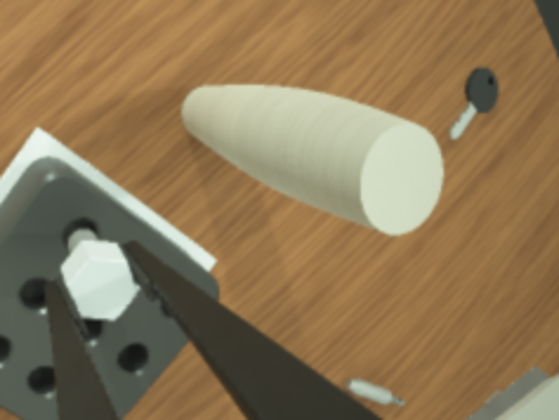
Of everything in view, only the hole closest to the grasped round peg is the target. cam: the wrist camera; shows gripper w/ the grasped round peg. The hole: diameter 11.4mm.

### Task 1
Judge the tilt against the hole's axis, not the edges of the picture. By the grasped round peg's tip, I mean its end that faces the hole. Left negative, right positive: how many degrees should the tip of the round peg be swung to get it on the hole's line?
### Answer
-3°
